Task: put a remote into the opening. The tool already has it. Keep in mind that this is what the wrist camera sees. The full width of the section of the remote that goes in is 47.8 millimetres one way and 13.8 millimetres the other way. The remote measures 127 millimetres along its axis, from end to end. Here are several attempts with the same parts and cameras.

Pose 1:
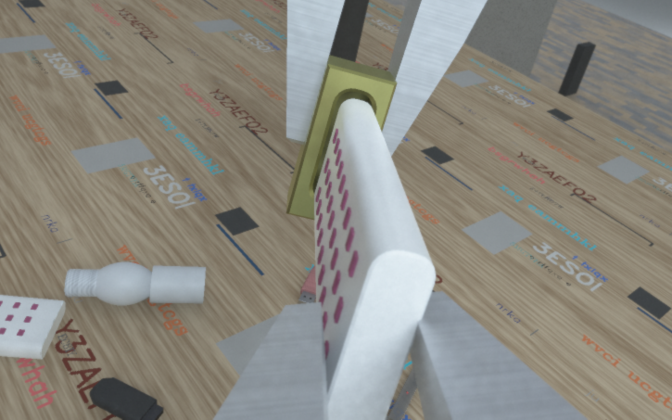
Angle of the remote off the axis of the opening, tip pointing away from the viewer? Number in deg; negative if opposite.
0
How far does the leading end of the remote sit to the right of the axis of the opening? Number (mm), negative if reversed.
0
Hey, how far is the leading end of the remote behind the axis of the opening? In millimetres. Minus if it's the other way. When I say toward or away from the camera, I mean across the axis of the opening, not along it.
0
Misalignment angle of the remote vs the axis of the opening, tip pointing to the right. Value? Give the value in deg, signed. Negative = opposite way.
0

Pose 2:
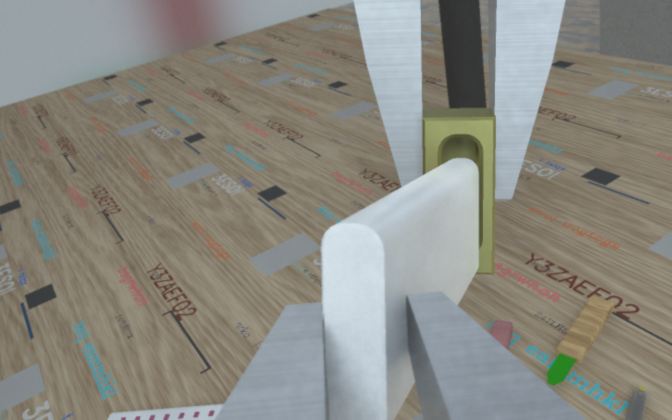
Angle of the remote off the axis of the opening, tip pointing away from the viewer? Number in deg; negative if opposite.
9
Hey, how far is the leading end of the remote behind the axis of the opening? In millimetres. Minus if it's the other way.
7
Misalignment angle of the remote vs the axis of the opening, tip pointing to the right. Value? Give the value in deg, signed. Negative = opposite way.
12

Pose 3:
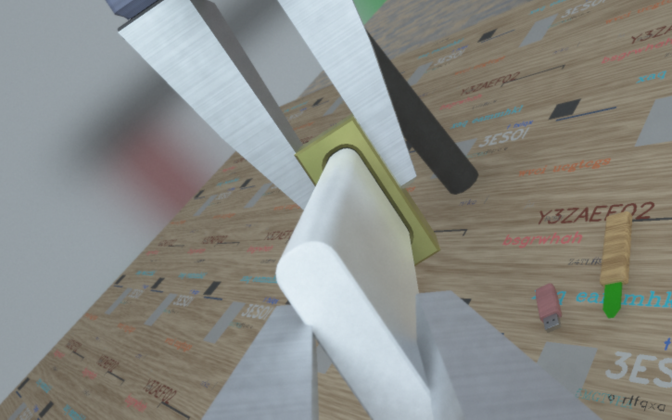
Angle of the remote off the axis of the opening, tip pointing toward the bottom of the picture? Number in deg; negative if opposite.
0
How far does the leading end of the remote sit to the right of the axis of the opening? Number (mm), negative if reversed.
0
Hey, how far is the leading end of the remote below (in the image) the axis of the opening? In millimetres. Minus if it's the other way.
0
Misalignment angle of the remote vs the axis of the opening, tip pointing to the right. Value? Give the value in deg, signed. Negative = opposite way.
0

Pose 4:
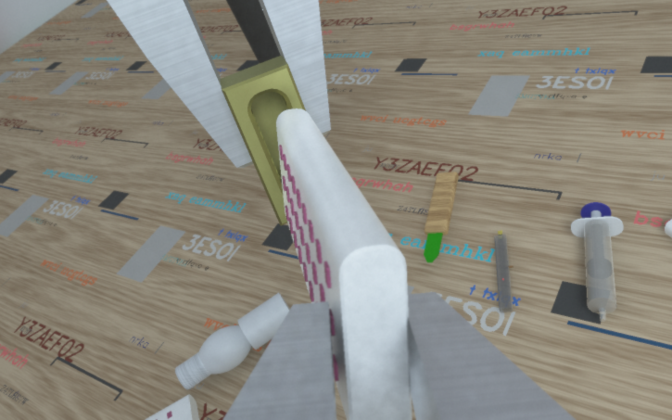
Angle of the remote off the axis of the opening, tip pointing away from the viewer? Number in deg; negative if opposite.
1
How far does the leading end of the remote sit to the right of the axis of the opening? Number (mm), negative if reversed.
1
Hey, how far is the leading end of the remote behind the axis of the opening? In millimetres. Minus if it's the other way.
3
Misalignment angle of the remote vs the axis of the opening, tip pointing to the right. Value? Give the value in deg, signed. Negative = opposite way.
0

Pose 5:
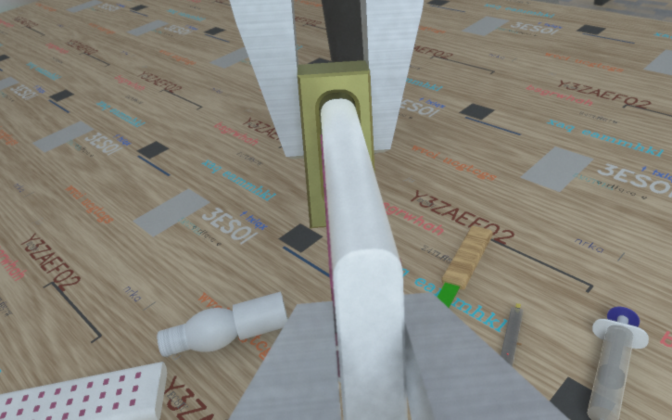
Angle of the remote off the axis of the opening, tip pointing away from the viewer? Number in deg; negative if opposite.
0
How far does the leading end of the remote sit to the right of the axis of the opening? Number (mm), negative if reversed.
0
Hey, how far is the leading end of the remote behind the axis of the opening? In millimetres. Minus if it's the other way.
0
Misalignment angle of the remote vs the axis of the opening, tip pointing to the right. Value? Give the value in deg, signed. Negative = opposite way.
0

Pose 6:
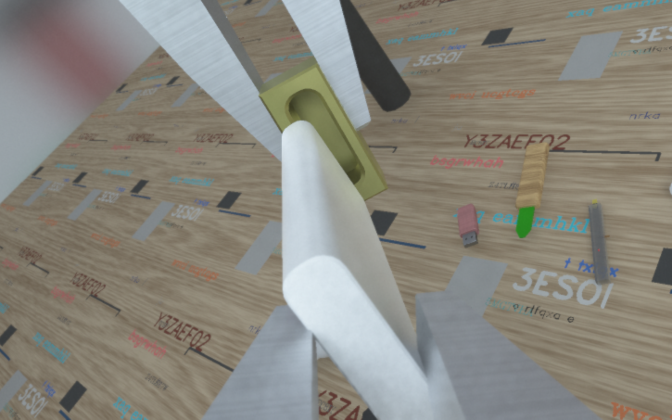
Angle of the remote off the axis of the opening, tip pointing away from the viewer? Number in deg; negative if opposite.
3
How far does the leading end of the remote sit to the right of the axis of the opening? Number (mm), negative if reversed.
-2
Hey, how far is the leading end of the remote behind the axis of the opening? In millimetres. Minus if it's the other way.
4
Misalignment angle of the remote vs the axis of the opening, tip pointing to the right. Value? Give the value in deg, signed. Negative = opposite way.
-3

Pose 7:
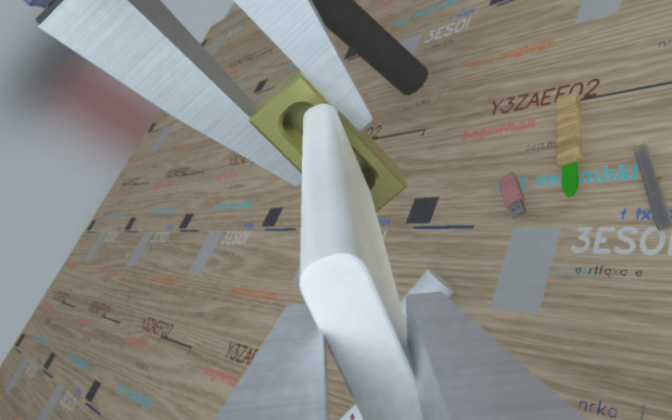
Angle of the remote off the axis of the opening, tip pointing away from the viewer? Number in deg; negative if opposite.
0
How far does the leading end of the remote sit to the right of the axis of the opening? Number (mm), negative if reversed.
3
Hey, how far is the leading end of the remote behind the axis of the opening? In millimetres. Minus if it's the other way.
0
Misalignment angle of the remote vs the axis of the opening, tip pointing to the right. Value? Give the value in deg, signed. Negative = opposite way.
0

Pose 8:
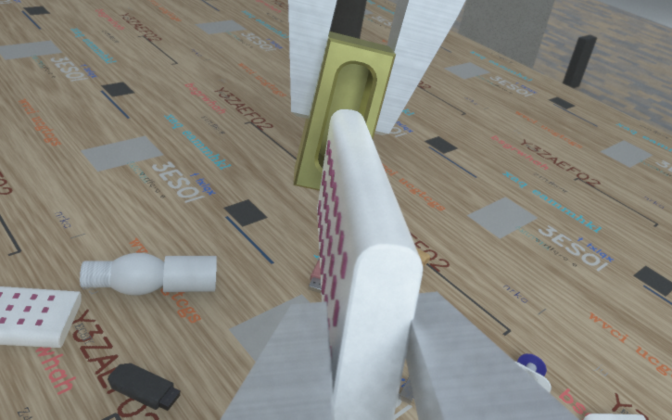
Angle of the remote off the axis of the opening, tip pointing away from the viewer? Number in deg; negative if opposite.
2
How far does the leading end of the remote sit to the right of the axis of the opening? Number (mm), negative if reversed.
-6
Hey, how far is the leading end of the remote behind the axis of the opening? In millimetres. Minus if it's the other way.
13
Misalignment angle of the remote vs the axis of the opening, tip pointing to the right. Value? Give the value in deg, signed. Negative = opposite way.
-1
